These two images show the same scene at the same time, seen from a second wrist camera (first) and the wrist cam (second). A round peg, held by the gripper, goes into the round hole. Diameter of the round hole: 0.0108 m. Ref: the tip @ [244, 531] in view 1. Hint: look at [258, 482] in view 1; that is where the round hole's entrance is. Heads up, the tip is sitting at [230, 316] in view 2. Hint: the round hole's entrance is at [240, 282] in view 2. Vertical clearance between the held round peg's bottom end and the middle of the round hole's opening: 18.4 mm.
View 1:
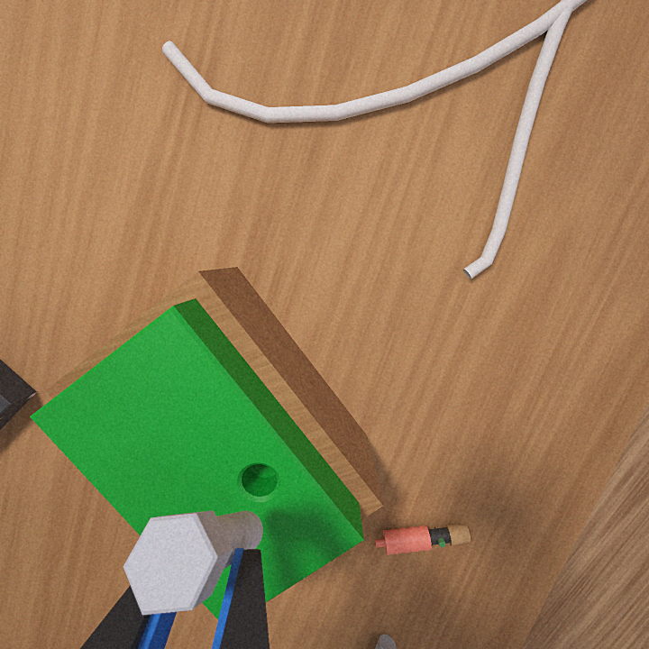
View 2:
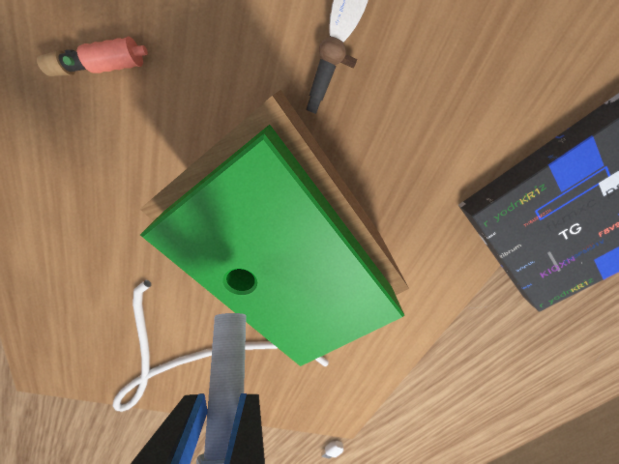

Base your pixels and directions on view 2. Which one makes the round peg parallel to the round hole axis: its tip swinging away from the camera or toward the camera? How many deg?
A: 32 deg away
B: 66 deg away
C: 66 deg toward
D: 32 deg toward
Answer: A
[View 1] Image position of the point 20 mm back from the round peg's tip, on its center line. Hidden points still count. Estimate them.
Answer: [219, 541]
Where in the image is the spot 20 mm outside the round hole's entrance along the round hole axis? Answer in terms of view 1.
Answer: [244, 530]
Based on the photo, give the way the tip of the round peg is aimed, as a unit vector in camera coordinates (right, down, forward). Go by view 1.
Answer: [0.06, 0.40, 0.91]
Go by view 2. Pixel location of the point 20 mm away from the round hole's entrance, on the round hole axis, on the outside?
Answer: [228, 323]
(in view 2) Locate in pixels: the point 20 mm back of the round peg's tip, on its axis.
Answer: [226, 388]
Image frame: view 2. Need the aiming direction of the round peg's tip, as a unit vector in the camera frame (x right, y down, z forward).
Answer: [-0.07, -0.89, 0.44]
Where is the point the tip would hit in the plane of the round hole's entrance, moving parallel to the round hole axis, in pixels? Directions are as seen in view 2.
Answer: [241, 278]
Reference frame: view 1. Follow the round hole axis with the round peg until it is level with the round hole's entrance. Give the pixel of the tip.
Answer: [257, 487]
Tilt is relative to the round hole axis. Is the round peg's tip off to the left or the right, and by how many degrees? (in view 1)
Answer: The right, 12°
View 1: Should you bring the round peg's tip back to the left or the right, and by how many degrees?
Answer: The left, 12°
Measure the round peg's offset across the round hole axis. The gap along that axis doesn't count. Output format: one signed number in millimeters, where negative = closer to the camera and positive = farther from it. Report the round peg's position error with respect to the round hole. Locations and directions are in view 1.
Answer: 1.8
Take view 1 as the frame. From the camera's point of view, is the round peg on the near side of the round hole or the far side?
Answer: The far side.
